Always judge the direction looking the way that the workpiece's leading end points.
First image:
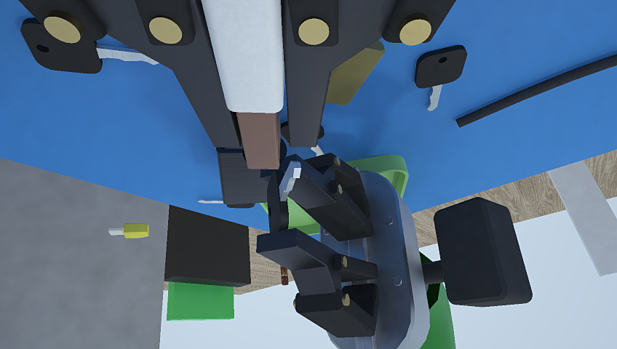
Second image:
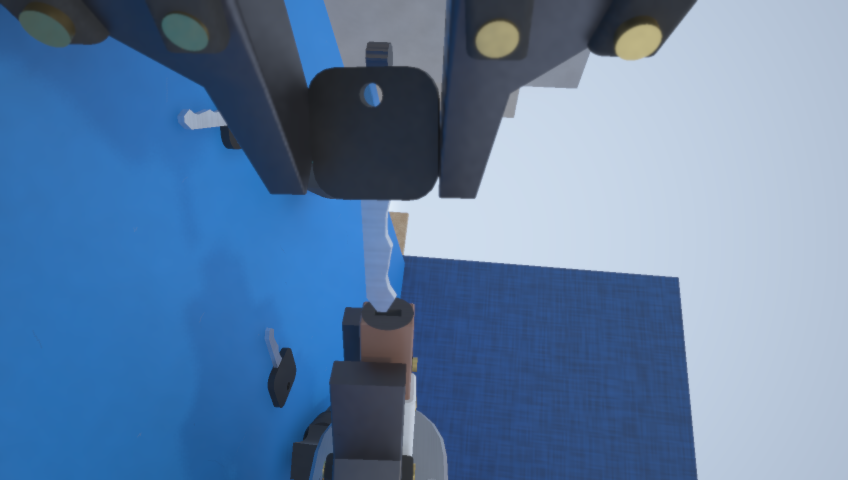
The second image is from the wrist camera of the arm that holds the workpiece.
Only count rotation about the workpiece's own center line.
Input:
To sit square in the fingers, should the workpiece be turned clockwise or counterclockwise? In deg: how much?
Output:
Counterclockwise, 7°
